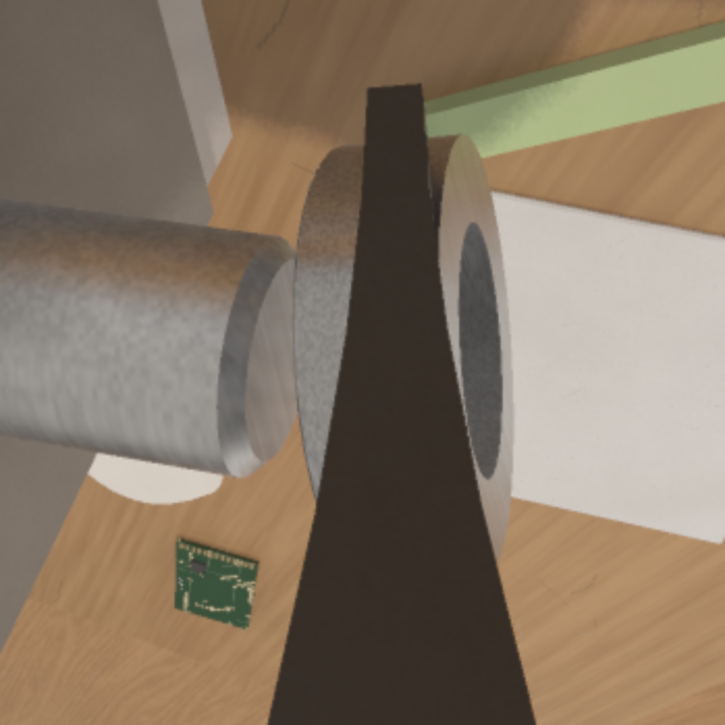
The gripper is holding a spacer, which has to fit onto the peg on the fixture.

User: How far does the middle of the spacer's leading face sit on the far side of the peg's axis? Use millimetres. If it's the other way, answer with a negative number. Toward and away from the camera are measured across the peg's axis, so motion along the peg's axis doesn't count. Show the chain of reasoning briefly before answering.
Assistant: Leading end at (360, 357), peg at (282, 359)
Gap along the axis ≈ 7.9 mm
Pushed straight on, it lands at (284, 345)
Its miss has a component of 0.5 px further from the camera
Scale that way ≈ 2.89 px/mm
Offset = 0.5 / 2.89 = 0.2 mm
So: +0.2
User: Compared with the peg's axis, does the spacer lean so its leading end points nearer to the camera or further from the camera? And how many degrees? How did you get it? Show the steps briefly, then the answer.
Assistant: If it were straight, the spacer would be seen about 77° from end-on
It's seen about 75° from end-on
Its back end leans 77 - 75 = 2° nearer to the camera, so its leading end points further from the camera
So: 2 degrees further
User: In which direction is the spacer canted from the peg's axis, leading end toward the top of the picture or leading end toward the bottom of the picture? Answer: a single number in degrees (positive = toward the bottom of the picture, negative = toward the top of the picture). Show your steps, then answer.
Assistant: Leading end at (360, 357)
10 mm back along its center line: (458, 351)
If it were straight, that would be at (458, 372)
The difference has a component of 20.4 px toward the top of the picture
At about 10.17 px/mm, that's 20.4 / 10.17 = 2.0 mm
Its back end leans asin(2.0 / 10) = 12° that way, so its leading end points toward the bottom of the picture
So: +12
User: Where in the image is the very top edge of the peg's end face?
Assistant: (298, 259)
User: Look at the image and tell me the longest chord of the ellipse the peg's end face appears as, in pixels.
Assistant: 204
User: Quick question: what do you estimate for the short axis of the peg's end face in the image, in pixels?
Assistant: 60
